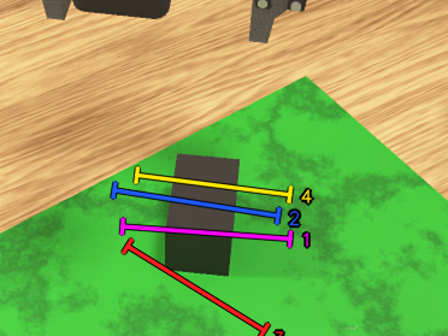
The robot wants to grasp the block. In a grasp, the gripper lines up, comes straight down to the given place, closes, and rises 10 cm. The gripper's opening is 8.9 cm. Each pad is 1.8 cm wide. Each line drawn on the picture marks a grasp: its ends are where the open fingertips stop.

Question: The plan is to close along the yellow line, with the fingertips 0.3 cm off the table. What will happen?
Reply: It's held firmly, and lifts cleanly.
